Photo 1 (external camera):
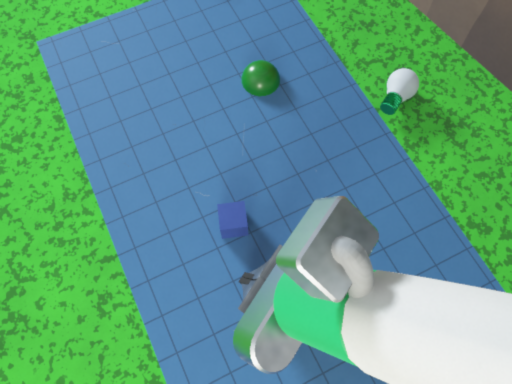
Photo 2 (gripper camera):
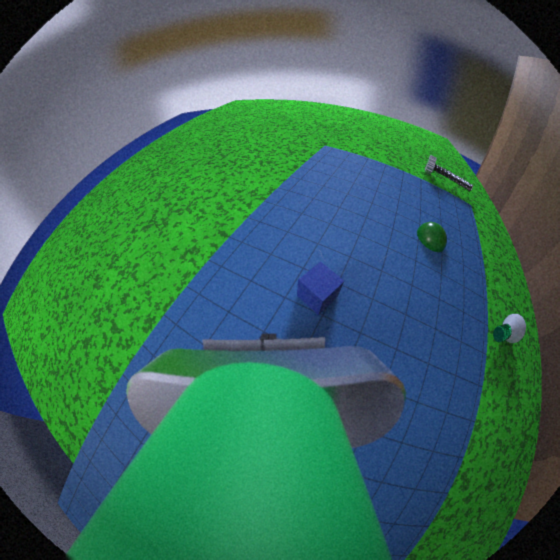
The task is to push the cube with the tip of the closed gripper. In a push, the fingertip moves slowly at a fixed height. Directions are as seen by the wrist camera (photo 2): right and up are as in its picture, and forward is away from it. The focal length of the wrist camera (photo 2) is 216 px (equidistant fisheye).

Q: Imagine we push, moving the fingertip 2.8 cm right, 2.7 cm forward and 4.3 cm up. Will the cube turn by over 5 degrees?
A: Yes
